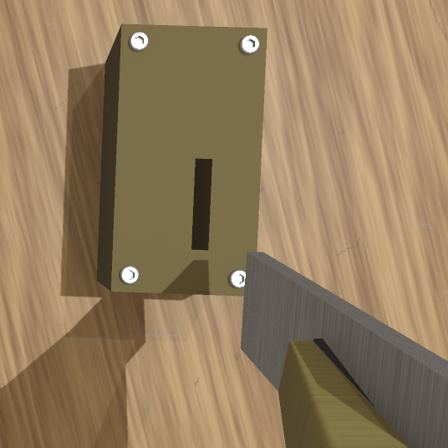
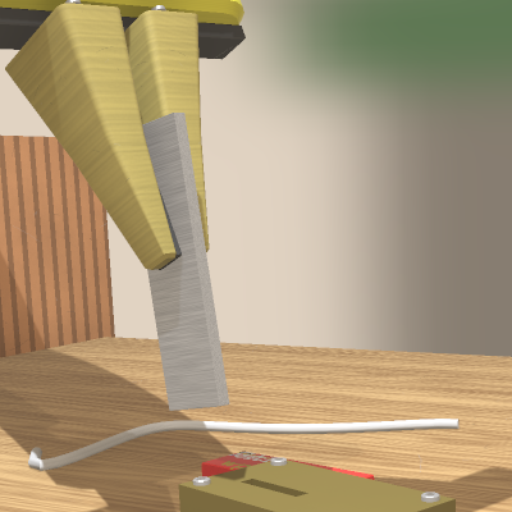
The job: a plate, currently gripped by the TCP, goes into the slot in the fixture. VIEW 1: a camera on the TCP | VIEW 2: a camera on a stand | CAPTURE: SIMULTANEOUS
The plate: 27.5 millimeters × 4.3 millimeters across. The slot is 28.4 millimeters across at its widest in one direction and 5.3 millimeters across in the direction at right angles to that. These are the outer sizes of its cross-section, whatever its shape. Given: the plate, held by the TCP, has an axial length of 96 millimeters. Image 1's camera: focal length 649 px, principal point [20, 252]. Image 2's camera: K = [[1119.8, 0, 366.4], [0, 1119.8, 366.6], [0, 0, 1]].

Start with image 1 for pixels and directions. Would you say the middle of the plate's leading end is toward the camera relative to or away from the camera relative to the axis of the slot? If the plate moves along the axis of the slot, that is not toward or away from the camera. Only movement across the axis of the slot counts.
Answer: Away
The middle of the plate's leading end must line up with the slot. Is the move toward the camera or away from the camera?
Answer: Toward
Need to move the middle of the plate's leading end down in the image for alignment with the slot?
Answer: No
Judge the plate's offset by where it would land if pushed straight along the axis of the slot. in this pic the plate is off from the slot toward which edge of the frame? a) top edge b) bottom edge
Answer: b
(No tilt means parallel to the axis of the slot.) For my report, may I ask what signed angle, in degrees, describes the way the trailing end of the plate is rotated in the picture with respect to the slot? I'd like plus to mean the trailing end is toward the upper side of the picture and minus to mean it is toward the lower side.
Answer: -10°
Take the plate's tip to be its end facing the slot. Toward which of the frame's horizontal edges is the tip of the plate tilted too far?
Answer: Toward the top edge
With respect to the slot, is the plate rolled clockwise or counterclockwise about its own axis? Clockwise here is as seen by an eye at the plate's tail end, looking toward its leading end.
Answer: Counterclockwise
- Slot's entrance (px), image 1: [201, 204]
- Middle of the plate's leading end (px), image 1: [251, 300]
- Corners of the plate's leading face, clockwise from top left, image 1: [246, 251], [262, 251], [255, 348], [240, 348]
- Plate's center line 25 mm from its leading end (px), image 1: [285, 329]
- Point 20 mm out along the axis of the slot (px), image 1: [220, 201]
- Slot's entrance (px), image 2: [273, 487]
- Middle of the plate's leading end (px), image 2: [199, 407]
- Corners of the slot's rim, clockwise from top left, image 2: [240, 481], [252, 478], [308, 493], [296, 496]
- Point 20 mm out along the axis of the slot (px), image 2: [271, 427]
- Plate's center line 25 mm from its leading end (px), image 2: [187, 334]
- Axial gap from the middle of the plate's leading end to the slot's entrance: 24.7 mm
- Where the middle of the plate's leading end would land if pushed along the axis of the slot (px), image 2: [202, 479]
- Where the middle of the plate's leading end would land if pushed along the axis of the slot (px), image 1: [224, 292]
